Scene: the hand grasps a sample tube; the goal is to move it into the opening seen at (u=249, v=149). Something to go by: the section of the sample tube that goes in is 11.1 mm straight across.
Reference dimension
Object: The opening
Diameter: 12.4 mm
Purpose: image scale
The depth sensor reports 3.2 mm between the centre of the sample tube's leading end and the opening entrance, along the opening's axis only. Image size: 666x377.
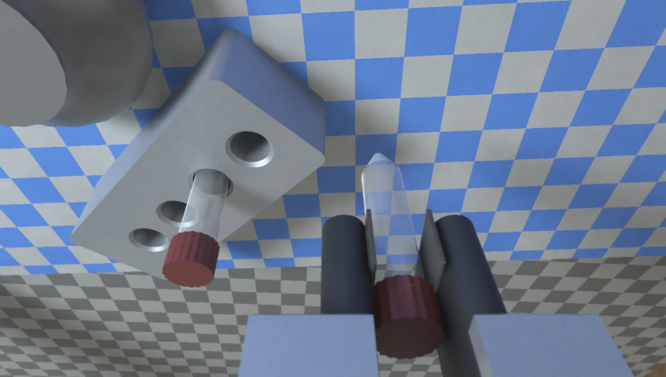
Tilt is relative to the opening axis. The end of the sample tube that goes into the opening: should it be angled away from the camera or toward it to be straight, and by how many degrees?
Toward the camera, 8.7°
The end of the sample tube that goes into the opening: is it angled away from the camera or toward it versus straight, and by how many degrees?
Away from the camera, 8.7°
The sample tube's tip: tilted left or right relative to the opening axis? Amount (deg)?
0.6° right
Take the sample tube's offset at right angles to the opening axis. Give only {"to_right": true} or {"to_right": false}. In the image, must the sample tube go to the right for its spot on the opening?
{"to_right": false}
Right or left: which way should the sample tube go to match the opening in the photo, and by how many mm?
Left, 38.7 mm
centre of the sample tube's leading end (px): [378, 156]
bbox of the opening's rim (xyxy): [229, 134, 270, 164]
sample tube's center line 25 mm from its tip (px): [386, 211]
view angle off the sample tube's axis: 34.2°
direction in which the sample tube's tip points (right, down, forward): [0.00, -0.61, 0.79]
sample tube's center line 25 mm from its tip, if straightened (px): [386, 221]
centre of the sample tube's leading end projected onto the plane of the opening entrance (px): [377, 149]
